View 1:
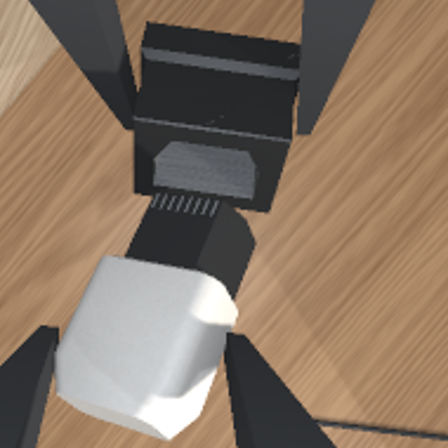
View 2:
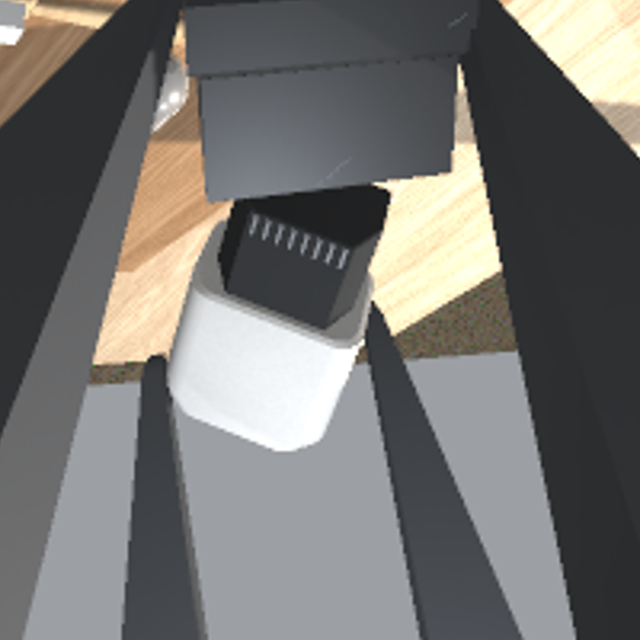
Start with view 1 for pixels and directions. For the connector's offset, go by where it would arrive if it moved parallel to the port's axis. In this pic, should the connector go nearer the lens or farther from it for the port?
Nearer
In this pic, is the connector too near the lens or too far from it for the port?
Too far
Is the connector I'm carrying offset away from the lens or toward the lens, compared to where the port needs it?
It's offset away from the lens.
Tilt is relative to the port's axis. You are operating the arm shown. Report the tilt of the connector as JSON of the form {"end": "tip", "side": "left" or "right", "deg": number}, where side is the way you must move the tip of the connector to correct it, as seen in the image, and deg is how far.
{"end": "tip", "side": "left", "deg": 14}
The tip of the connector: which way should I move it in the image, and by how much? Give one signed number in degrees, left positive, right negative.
14°
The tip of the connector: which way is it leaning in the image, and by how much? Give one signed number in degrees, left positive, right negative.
-14°
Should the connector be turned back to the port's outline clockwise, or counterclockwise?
clockwise
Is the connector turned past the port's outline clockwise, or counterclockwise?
counterclockwise
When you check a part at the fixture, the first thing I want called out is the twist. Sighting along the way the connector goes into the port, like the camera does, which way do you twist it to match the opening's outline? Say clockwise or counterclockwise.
clockwise
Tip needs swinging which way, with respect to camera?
Away from the camera.
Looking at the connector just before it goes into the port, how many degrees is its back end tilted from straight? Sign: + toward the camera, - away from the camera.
-8°
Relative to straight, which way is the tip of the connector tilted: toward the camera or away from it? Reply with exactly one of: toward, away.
toward
